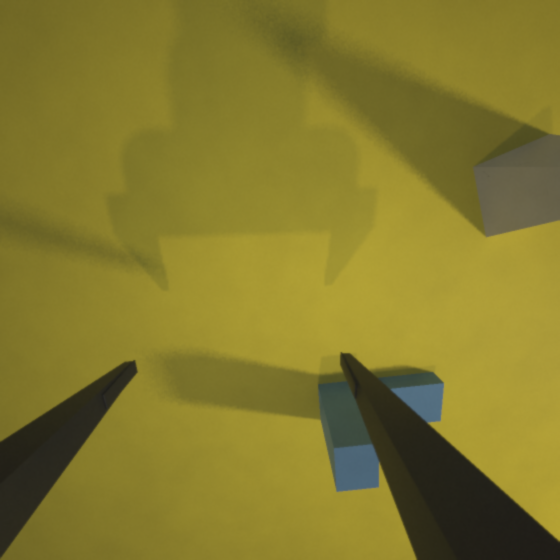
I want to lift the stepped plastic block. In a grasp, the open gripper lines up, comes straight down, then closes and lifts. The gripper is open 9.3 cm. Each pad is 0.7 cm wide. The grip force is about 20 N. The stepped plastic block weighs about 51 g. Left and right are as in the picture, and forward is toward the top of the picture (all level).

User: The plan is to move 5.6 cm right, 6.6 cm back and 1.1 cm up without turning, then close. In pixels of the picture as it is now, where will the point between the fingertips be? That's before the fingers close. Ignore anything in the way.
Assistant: (355, 488)

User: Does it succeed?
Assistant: No

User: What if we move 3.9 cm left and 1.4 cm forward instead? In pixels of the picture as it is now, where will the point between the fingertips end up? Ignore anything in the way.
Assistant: (147, 336)

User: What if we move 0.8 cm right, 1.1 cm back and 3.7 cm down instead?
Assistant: (260, 341)

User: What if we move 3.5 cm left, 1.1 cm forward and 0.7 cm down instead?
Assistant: (165, 334)
